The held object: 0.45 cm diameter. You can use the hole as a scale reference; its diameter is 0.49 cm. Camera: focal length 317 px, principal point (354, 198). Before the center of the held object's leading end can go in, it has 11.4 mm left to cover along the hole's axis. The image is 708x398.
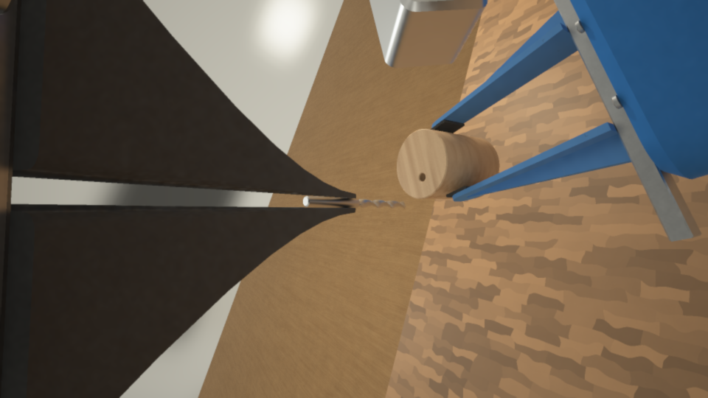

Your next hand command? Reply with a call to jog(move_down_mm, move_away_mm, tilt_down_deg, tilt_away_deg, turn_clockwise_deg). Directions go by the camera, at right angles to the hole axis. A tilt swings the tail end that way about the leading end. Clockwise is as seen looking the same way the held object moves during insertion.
jog(-15.9, -2.4, 2, 10, 0)
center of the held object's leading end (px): (403, 205)
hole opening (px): (422, 177)
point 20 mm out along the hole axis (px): (395, 175)
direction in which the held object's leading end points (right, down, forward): [0.72, 0.04, 0.69]
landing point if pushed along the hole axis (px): (418, 204)
